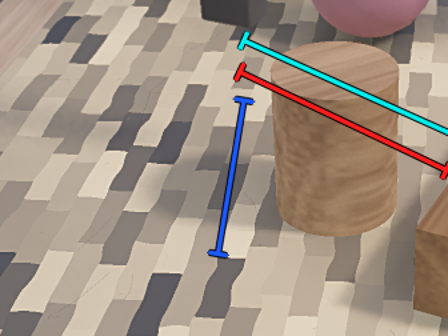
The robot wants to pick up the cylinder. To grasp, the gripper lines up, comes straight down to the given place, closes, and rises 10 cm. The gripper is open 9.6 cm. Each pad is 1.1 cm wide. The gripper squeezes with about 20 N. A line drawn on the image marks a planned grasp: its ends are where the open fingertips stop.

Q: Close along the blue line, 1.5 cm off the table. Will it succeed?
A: No.
